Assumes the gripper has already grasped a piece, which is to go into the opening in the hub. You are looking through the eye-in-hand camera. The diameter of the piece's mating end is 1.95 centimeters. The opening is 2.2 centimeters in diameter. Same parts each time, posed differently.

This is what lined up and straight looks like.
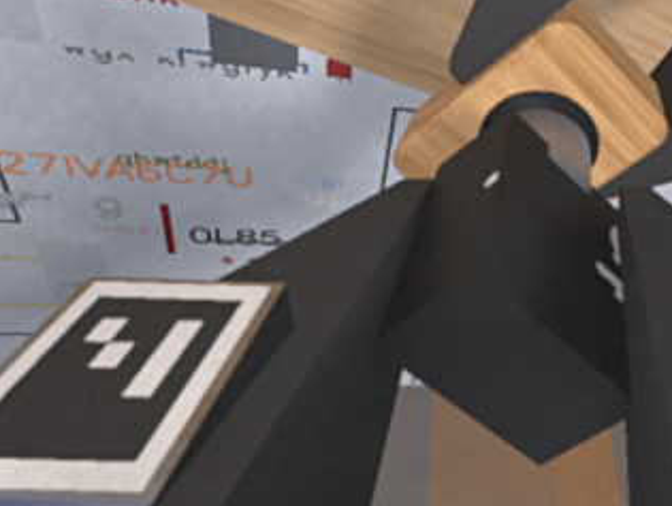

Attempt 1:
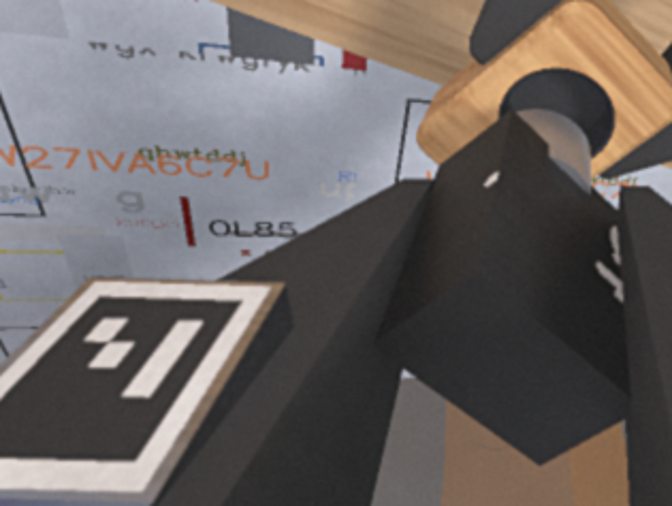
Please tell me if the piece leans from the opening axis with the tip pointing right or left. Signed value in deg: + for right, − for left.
0

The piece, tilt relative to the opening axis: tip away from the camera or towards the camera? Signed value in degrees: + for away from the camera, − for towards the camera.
0
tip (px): [537, 152]

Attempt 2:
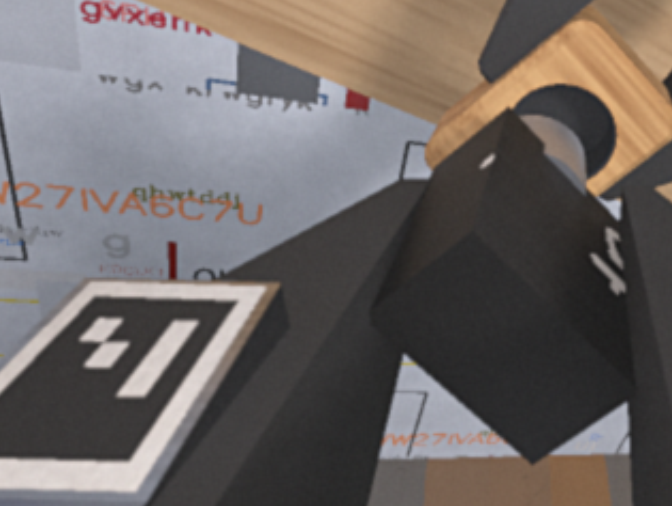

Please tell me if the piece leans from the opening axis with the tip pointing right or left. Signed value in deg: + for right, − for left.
0

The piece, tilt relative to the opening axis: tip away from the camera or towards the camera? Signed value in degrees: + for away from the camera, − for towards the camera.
0
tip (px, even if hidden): [533, 161]

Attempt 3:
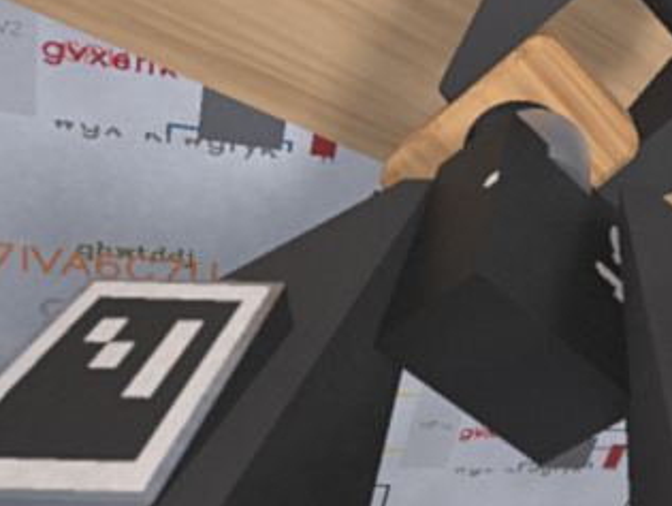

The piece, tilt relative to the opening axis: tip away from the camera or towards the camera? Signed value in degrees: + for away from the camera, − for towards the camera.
-15
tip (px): [537, 152]

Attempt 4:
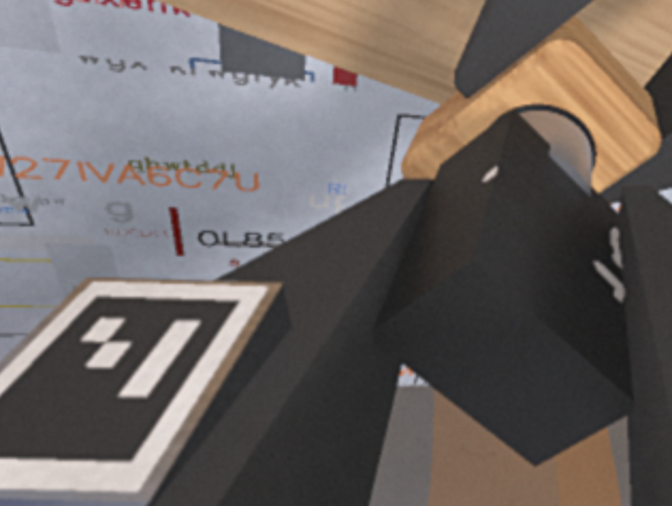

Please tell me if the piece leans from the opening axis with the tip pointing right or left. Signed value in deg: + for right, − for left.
1

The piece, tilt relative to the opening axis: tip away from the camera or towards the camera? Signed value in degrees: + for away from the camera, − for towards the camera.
2
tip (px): [539, 154]

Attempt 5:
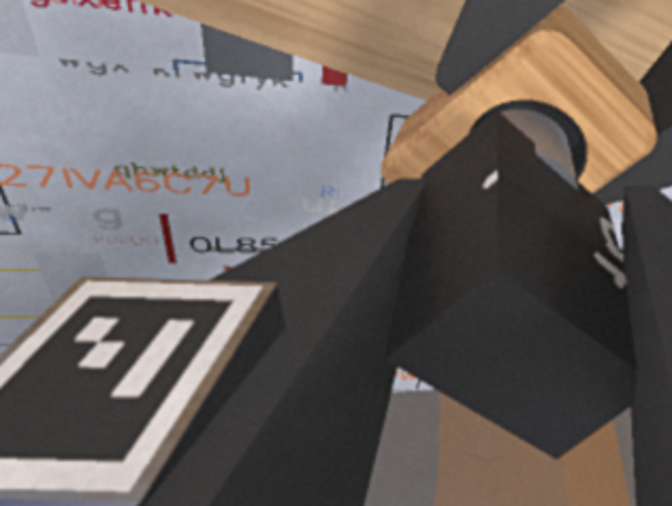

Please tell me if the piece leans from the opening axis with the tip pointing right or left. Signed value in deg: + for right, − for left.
-8

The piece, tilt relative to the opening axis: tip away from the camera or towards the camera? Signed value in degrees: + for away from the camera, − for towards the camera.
2
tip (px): [516, 152]

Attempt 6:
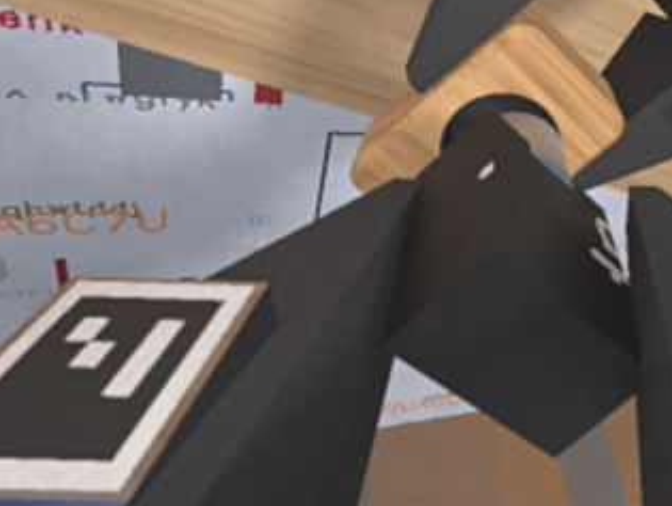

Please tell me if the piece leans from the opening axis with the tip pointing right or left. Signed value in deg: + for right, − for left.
-1

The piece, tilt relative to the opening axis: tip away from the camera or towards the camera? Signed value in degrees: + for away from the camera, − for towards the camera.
2
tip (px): [511, 157]

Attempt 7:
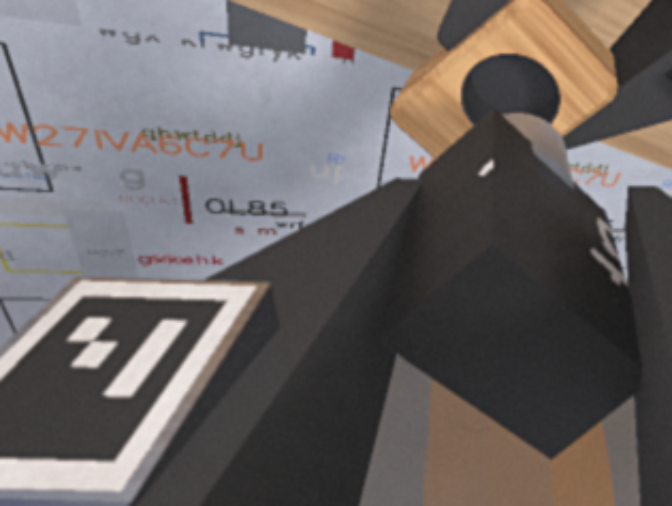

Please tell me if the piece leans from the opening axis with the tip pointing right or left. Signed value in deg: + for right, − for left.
-7

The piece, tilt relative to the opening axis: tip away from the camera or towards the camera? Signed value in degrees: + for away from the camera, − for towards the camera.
7
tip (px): [514, 158]
